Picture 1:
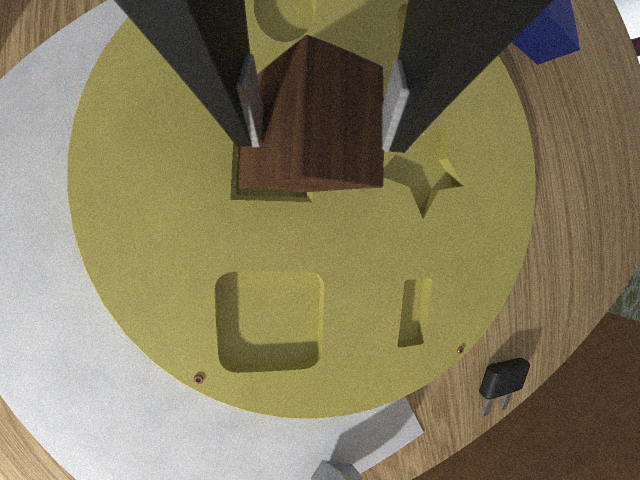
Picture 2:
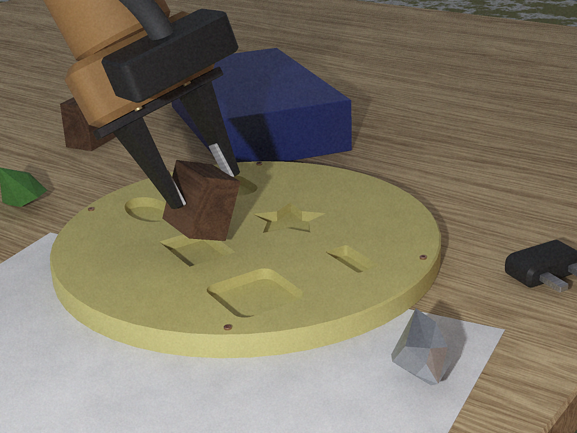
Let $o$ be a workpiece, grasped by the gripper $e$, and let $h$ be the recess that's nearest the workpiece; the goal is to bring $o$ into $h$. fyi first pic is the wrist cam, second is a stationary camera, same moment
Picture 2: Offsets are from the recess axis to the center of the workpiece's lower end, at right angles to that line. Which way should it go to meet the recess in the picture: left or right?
Right

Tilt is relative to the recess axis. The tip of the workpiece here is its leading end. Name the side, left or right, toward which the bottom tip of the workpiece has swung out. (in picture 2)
left

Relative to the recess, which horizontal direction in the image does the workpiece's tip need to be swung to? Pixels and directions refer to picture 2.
Right

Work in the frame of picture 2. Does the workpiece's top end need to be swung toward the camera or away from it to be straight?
The top end needs to be swung toward the camera.

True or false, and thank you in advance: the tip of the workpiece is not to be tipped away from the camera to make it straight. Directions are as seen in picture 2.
False

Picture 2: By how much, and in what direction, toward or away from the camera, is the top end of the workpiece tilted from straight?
9° away from the camera
